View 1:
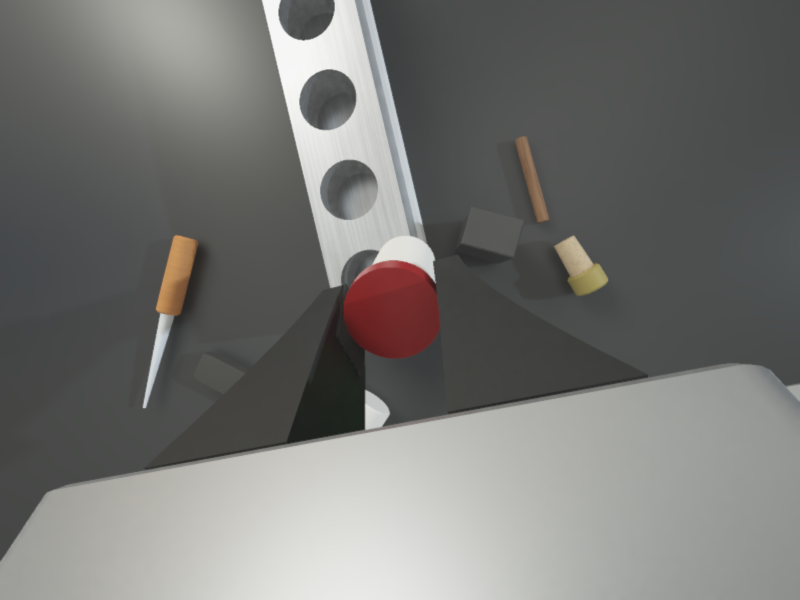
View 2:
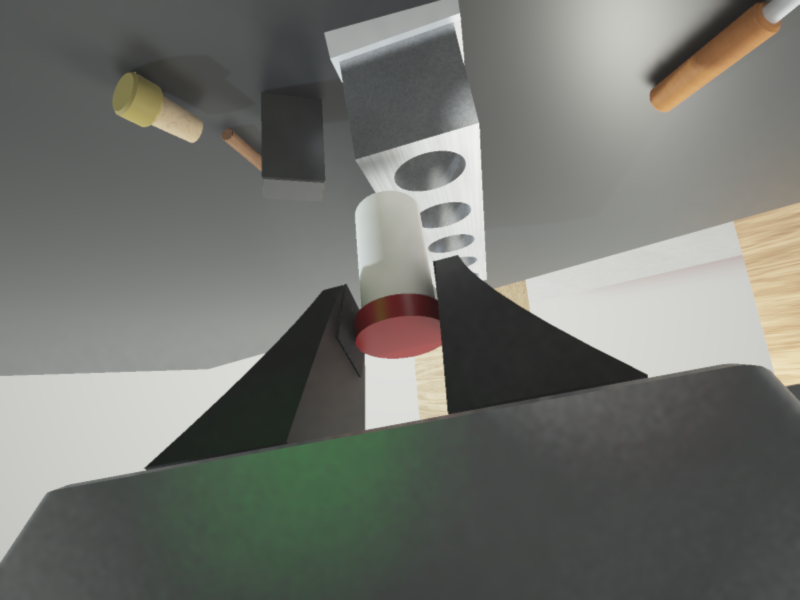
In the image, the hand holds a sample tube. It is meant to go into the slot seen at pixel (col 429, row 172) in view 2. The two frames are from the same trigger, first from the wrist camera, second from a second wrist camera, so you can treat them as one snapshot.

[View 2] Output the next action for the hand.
Tilt the sample tube's rear end 19 degrees further from the camera, pivoting on its tip. Shift the sample tube 17 mm to the right and 4 mm nearer to the camera. Then push it straight in.

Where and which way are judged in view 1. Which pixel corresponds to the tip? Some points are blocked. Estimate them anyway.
(406, 264)

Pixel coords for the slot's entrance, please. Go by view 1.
(369, 279)

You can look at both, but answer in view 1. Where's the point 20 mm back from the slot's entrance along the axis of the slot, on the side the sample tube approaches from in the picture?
(357, 279)

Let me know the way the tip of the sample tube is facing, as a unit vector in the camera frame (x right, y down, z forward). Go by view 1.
[0.10, -0.36, 0.93]

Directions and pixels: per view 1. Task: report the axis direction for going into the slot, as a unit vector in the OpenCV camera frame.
[0.17, -0.04, 0.99]

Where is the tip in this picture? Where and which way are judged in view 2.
(387, 212)

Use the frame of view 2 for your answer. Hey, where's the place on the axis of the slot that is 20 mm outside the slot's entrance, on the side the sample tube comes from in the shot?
(440, 225)

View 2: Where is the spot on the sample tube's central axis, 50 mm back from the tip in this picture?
(402, 338)

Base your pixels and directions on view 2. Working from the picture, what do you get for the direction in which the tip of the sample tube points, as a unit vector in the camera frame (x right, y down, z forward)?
[-0.10, -0.84, 0.53]

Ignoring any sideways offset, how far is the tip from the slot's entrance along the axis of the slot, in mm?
10 mm

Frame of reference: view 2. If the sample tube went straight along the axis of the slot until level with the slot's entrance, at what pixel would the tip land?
(382, 188)

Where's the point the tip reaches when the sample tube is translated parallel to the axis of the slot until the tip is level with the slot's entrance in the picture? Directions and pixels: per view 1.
(409, 265)
